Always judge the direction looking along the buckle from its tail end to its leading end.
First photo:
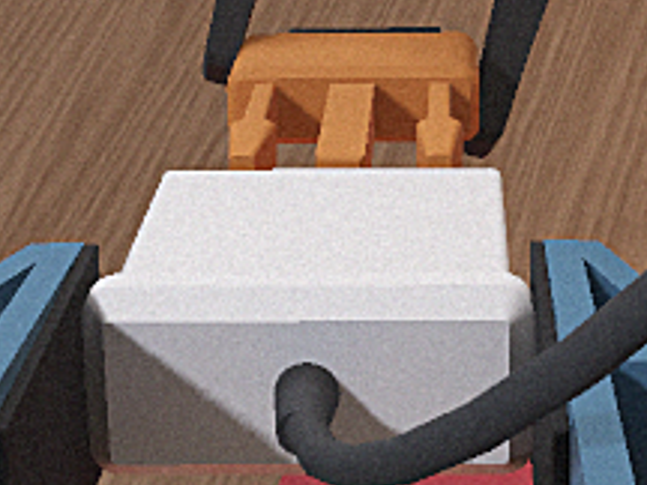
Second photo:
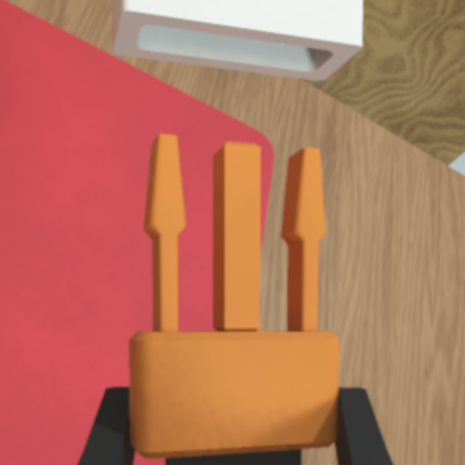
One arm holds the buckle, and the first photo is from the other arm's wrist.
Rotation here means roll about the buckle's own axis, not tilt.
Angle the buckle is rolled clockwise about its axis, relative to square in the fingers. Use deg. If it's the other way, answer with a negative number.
17
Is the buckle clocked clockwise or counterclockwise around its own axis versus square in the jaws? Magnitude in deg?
17° clockwise
